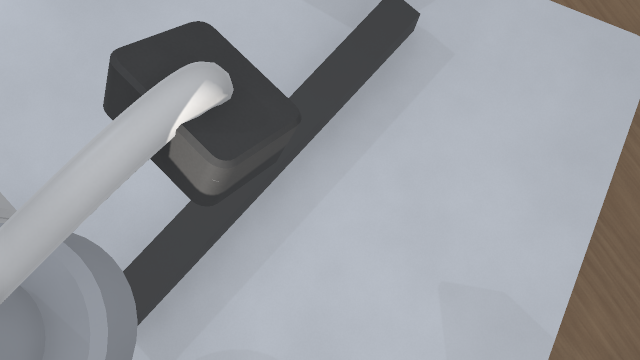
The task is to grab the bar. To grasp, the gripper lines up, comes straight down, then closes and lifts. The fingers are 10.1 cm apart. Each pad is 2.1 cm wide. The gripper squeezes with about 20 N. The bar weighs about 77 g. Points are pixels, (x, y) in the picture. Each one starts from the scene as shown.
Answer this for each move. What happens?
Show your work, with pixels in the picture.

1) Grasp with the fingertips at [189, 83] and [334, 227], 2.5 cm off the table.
Way in: clear.
Between the pads: nothing. They close 0.5 cm short of it.
Answer: The fingers miss it, and close on air.

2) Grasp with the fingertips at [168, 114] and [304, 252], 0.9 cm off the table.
Way in: clear.
The fingers overlap it by 1.0 cm from their tips.
Width at the pads: 1.9 cm
Once gripped, the pads press on it head-on.
Weight: about 77 g
Center of mass: [262, 160], 1.8 cm horizontally from the middle of where it's gripped
The pads can hold that.
Answer: It's held firmly, and lifts cleanly.
